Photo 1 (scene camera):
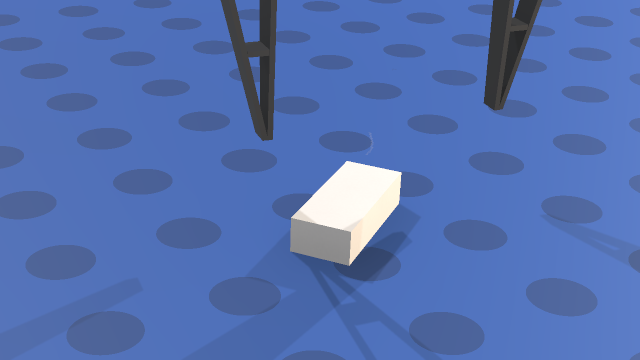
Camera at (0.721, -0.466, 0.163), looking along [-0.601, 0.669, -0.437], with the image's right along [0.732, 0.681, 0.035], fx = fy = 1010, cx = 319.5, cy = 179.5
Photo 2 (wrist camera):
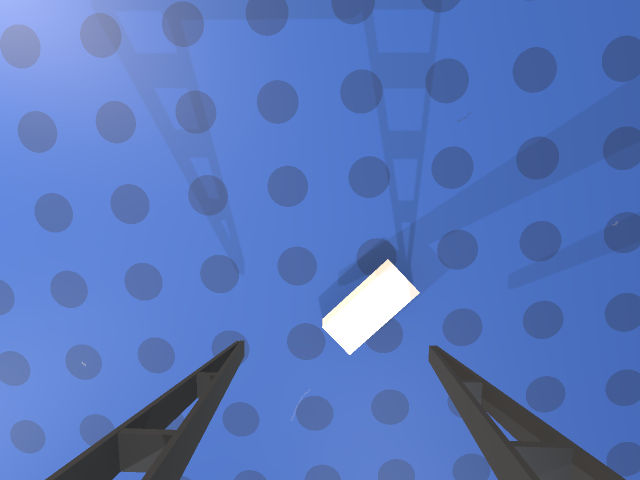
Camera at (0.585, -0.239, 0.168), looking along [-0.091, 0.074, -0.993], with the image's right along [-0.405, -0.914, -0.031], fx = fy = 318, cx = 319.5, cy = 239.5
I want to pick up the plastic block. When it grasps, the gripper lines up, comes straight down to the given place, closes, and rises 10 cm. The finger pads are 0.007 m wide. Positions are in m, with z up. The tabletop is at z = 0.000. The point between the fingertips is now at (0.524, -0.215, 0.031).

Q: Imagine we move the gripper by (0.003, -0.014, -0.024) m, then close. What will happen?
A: It's held firmly, and lifts cleanly.

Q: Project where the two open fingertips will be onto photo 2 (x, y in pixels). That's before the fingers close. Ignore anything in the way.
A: (277, 313) and (437, 316)

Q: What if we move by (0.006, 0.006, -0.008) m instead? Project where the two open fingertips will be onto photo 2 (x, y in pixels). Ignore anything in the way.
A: (231, 334) and (405, 338)

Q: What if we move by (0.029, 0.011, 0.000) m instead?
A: (194, 300) and (380, 304)
